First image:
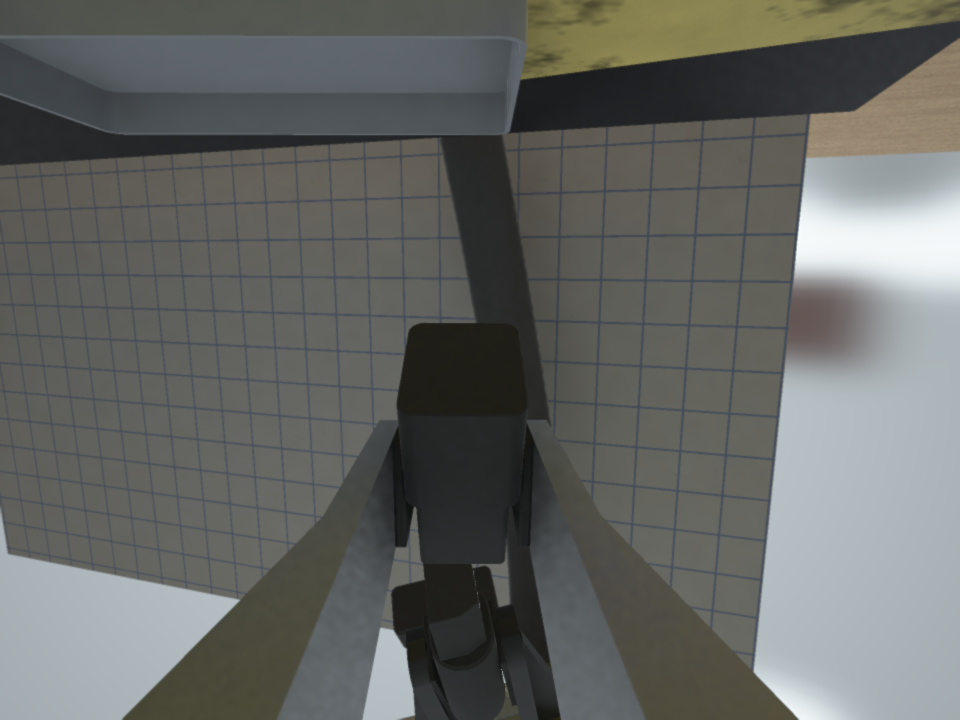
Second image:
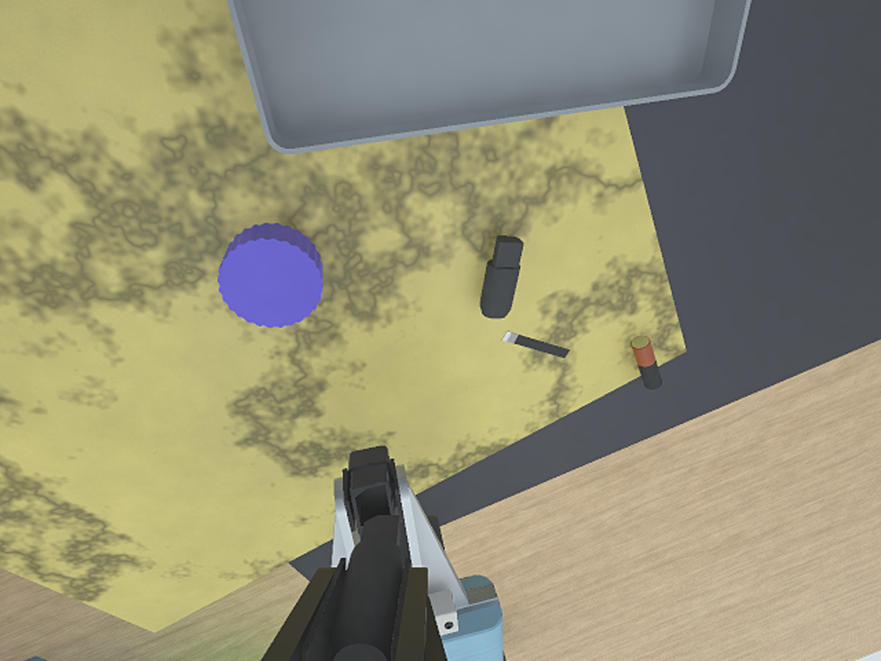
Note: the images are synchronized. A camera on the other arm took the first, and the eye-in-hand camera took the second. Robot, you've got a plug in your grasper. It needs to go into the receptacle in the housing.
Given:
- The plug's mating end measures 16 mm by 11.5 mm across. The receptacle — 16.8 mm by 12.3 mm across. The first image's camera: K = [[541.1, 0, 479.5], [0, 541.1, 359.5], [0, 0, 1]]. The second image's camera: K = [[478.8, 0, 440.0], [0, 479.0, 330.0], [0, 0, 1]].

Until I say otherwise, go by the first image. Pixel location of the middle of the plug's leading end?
(450, 585)
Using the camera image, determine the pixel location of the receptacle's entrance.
(463, 519)
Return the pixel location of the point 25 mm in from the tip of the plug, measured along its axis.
(464, 640)
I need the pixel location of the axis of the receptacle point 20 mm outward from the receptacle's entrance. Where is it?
(463, 576)
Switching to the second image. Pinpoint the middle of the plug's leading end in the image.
(382, 537)
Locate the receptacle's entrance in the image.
(373, 508)
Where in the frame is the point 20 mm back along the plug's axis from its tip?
(376, 576)
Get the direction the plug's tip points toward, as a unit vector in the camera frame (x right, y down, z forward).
[-0.03, -0.15, 0.99]
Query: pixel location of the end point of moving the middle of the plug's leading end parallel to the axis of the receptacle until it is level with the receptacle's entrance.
(379, 497)
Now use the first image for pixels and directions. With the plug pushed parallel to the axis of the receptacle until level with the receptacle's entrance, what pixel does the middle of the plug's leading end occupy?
(447, 504)
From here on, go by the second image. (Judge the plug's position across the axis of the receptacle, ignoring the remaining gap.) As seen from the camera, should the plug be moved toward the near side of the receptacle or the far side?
far
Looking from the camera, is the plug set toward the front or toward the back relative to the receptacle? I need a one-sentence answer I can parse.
It is set toward the front.
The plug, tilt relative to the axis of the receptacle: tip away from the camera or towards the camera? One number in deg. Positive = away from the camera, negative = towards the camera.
-3
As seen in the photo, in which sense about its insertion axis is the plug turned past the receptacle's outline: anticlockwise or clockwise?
clockwise
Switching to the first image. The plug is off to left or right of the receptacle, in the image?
Left
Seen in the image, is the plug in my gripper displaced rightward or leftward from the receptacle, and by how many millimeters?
Leftward, 3 mm
